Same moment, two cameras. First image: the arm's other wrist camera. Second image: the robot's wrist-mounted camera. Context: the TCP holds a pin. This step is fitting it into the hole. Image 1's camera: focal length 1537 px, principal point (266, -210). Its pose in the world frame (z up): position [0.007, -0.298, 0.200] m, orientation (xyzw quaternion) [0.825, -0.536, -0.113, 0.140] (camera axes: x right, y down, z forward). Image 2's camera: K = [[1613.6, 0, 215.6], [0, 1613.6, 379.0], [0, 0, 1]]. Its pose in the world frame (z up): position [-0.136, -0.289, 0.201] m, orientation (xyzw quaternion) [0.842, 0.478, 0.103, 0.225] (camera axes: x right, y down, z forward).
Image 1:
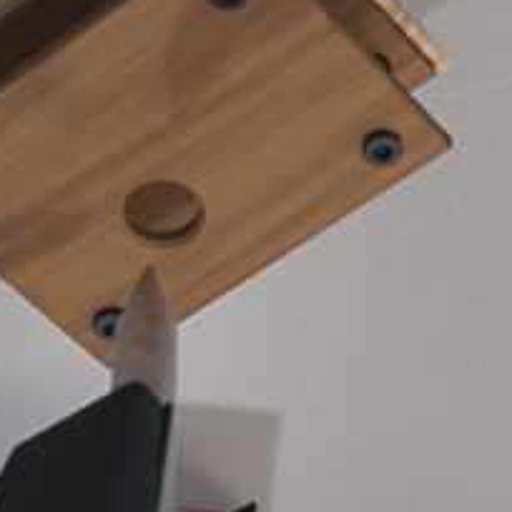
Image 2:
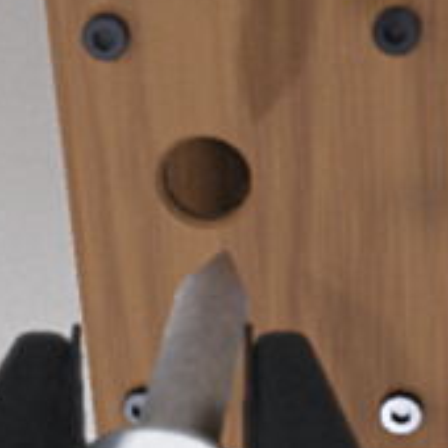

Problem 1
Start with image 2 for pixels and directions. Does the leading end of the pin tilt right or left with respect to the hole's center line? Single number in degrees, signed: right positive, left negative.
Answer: -2
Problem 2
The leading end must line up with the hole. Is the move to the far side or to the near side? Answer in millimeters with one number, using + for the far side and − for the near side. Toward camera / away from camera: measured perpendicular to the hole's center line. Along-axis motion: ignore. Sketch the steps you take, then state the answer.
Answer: Image 2: leading end at (225, 254), hole at (206, 181)
Image 1: leading end at (149, 267), hole at (161, 214)
Let g be the gap along the axis, d the offset away from image 2's camera, and s the offset to the right in image 2
s ≈ 3.9 mm
In image 2 it looks 5.0 mm out along the axis: 0.4 g + 0.91 d - 0.03 s = 5.0
In image 1 it looks 5.1 mm out along the axis: 0.66 g - 0.24 d - 0.71 s = 5.1
Solving: g = 12.0 mm, d = 0.3 mm
Final answer: -0.3
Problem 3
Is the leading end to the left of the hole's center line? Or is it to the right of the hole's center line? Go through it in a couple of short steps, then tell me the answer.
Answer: Leading end at (225, 254), hole at (206, 181)
Gap along the axis ≈ 12.1 mm
Pushed straight in, it lands at (244, 199)
Its miss has a component of 42.2 px right
Scale that way ≈ 10.86 px/mm
Offset = 42.2 / 10.86 = 3.9 mm
Final answer: right
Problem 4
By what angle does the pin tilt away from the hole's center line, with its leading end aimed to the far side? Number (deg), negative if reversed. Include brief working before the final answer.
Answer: If it were straight, the pin would be seen about 26° from end-on
It's seen about 27° from end-on
Its rear end leans 27 - 26 = 1° to the far side, so its leading end points to the near side
Final answer: -1
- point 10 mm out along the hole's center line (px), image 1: (158, 281)
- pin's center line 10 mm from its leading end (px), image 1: (146, 340)
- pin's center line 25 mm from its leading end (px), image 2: (185, 406)
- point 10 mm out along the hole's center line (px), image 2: (188, 224)
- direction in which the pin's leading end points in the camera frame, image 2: [0.12, -0.51, 0.85]
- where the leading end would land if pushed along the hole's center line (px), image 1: (153, 186)
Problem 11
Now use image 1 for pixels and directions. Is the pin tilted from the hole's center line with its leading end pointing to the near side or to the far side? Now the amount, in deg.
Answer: far side, 3°
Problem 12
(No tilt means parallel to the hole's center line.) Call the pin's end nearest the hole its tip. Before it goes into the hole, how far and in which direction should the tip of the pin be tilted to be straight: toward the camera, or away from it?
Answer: 3° toward the camera
